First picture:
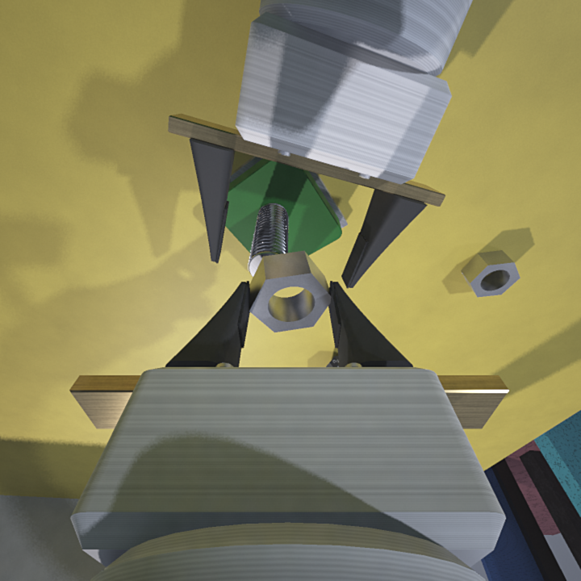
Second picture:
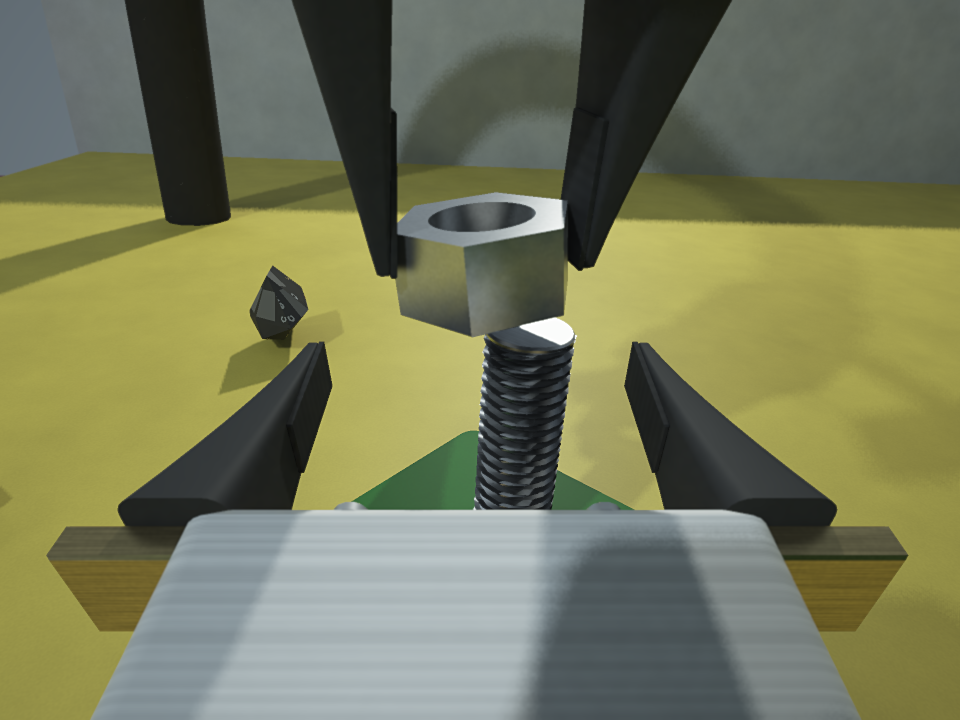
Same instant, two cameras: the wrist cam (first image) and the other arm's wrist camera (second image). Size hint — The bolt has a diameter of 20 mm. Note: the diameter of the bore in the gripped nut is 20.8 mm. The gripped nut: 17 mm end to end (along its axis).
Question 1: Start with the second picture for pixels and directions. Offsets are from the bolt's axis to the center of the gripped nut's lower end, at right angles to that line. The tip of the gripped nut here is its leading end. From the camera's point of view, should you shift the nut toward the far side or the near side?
The far side
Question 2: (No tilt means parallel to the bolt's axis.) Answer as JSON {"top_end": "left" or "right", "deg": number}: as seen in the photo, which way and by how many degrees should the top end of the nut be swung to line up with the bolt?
{"top_end": "right", "deg": 7}
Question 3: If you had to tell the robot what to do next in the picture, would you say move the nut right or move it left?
I'd say move it right.
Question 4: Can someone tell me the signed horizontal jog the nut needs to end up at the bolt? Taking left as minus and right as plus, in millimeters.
+9.5 mm
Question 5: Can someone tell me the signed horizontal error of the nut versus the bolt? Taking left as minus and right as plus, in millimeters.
-9.5 mm
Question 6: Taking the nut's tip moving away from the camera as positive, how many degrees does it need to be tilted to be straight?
-2°
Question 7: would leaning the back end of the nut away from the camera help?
yes
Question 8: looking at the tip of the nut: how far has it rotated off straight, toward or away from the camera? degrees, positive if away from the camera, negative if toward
+2°
